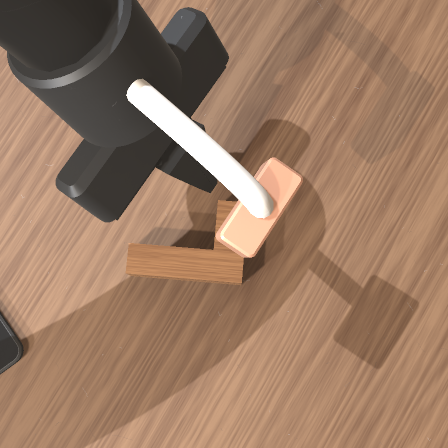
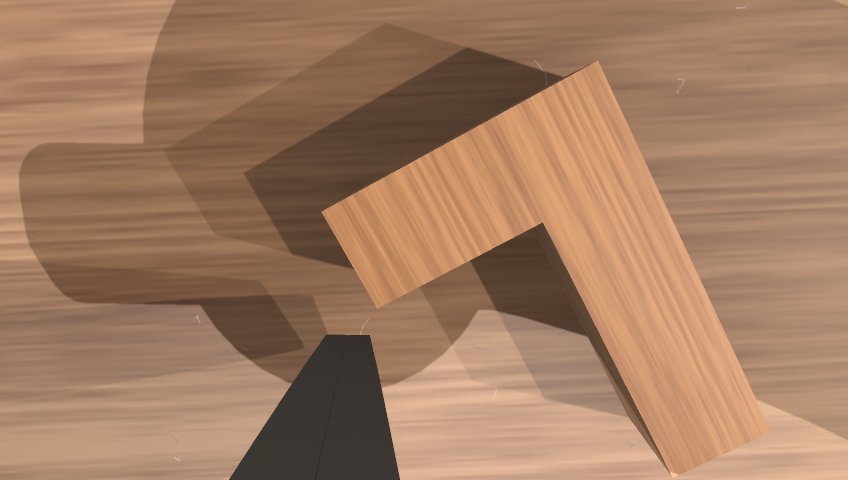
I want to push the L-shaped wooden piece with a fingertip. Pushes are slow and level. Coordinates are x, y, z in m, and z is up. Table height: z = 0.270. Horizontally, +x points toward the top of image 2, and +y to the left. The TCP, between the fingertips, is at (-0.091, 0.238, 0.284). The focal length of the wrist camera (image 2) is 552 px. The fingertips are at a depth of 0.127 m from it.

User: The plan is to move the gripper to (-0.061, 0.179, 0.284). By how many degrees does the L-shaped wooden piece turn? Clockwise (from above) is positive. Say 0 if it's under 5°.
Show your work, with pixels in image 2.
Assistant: The push goes from (351, 357) to (613, 228).
In image 2, it goes mostly right.
The center of mass is at (560, 250).
The push's line passes through the center of mass.
Pushing right, through the center of mass, slides it with almost no turn.
Answer: 0

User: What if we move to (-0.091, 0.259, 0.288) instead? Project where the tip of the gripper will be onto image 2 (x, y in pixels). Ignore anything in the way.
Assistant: (251, 364)

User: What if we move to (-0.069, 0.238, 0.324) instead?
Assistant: (310, 319)

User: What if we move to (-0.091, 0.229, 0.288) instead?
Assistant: (388, 364)
